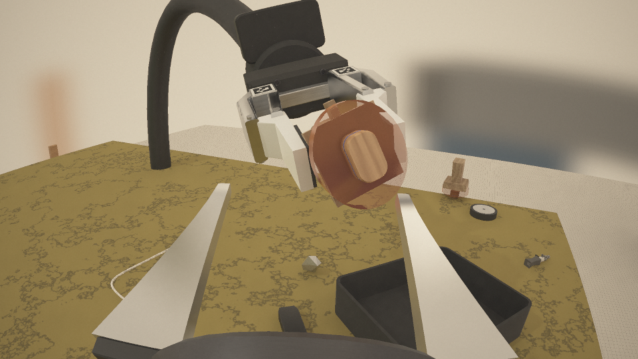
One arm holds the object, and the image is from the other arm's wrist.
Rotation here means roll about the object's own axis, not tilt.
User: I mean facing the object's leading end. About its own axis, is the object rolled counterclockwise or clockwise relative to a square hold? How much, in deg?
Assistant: 11.4° counterclockwise
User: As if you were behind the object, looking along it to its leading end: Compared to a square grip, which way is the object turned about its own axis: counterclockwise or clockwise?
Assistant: Clockwise
